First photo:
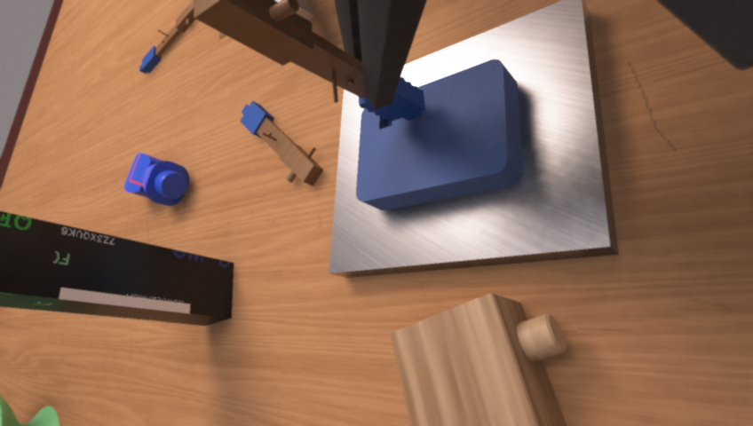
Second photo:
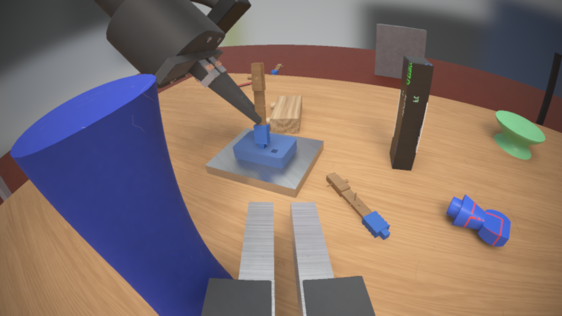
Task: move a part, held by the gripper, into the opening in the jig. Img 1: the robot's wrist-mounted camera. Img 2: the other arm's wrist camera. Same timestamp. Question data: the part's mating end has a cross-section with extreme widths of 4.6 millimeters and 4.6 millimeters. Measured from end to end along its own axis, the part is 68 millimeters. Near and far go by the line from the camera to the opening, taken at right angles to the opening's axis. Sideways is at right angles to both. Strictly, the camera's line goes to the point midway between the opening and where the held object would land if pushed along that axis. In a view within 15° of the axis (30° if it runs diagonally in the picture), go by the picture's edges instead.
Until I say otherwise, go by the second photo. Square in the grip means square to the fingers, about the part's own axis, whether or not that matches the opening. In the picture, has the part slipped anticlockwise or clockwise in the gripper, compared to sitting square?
clockwise
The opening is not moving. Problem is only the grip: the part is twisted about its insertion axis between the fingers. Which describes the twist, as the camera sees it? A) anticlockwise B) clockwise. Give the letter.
B
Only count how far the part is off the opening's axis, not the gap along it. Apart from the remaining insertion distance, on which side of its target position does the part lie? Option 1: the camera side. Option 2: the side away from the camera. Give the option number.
2
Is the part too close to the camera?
No.
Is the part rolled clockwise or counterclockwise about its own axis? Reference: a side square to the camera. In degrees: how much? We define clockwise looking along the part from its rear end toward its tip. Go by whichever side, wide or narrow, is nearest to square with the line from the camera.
Can't tell exactly from this view: probably between 81° clockwise and 7° clockwise. I'd look again from closer, or from another side.
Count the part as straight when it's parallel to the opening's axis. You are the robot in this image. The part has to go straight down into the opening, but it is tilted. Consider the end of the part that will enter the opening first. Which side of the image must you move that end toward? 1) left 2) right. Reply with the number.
2
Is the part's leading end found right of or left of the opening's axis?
Left
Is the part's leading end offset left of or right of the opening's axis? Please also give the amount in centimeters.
Left, 0.9 cm
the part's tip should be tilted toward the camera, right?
no
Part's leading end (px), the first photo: x=414, y=111
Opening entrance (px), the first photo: x=385, y=120
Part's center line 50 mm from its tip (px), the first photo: x=288, y=39
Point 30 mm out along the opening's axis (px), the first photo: x=315, y=71
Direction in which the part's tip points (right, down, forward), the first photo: [0.57, 0.11, 0.81]
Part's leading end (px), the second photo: x=262, y=147
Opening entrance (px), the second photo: x=274, y=151
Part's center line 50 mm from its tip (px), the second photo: x=258, y=86
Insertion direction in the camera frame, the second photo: [0.07, 0.81, 0.58]
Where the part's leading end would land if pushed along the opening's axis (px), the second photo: x=263, y=148
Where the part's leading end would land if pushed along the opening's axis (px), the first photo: x=415, y=112
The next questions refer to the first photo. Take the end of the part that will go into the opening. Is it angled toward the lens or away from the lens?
Away from the lens
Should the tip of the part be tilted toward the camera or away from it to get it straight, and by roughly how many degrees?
Toward the camera, 9°
